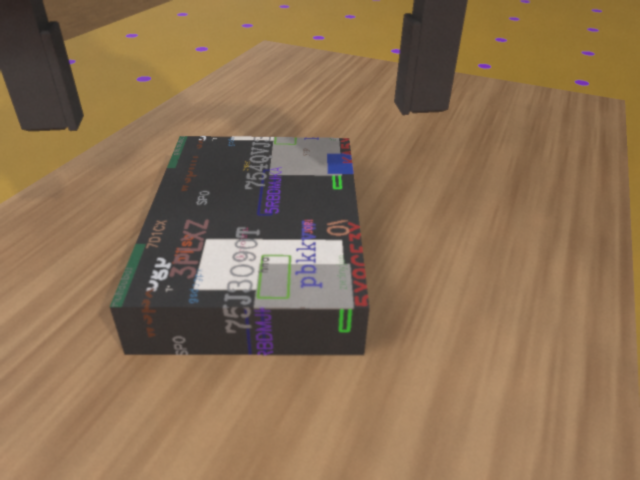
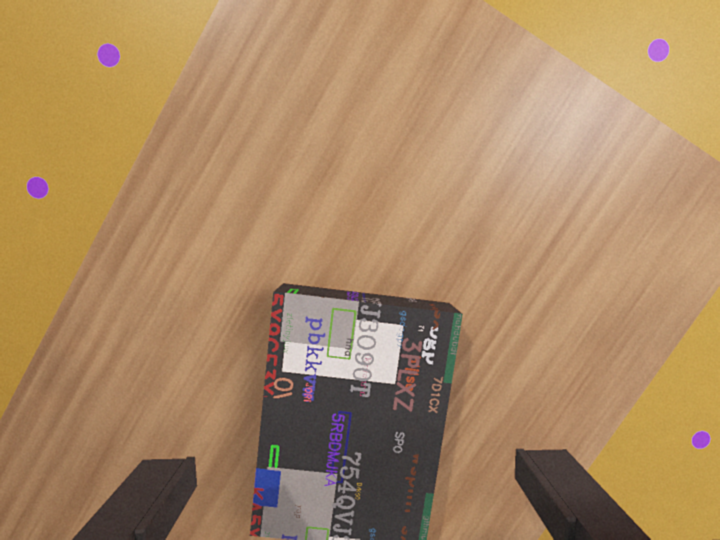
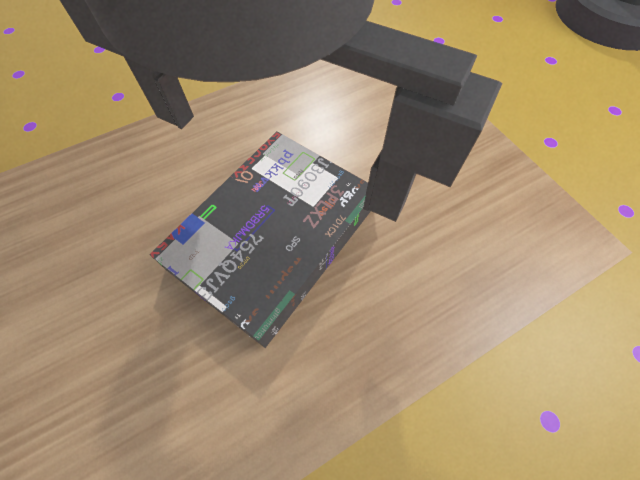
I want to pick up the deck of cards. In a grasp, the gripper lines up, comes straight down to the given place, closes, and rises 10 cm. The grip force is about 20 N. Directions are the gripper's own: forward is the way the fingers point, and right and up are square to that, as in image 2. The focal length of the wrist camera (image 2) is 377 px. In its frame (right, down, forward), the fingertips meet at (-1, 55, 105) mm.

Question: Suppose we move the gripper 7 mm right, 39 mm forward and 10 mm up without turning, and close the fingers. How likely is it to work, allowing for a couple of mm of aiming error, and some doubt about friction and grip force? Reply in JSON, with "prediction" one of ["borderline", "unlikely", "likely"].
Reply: {"prediction": "borderline"}
